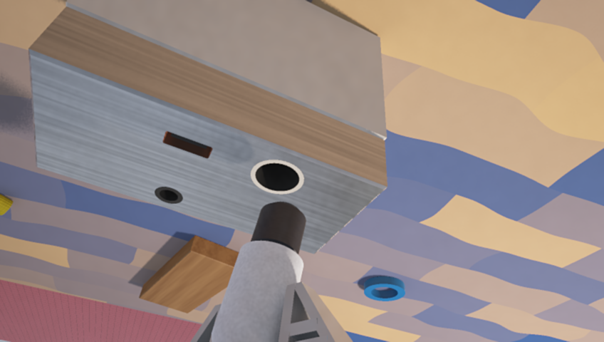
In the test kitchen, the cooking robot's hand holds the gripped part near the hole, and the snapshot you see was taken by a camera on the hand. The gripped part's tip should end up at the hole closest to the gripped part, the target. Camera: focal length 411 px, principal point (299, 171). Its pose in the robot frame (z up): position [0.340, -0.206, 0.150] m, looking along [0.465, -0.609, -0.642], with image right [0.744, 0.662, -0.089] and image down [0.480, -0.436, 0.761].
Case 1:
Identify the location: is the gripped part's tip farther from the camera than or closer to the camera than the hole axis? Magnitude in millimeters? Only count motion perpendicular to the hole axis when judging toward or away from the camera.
closer, 2.6 mm
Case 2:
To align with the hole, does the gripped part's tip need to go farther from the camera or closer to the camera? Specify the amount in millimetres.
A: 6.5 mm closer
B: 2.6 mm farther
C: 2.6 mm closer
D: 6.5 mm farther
B
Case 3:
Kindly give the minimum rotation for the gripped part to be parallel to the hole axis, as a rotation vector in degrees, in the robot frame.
[-3, 6, 0]
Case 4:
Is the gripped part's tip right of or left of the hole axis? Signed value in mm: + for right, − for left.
+3.3
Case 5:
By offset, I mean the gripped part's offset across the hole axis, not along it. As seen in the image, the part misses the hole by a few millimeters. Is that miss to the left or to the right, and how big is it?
To the right, 3.3 mm
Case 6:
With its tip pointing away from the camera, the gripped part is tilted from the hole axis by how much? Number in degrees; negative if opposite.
+1.0
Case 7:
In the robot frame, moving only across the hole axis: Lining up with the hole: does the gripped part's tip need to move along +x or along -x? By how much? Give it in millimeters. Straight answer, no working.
-x, 1.3 mm
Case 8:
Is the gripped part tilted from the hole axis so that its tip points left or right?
right
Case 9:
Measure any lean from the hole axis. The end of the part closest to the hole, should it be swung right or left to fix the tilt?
It should be swung left.
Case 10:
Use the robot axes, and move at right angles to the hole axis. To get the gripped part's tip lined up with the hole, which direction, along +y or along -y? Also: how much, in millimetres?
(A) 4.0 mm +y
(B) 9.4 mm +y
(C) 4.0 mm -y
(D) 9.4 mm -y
C
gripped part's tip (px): (284, 211)
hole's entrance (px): (277, 177)
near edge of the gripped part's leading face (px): (286, 202)
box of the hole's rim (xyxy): [255, 162, 299, 191]
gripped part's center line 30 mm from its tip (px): (252, 325)
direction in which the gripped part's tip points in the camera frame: [0.20, -0.73, 0.66]
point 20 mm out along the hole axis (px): (267, 239)
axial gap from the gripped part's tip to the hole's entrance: 12.8 mm
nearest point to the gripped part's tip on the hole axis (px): (271, 215)
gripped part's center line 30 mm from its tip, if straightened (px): (268, 329)
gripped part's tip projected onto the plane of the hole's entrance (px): (289, 173)
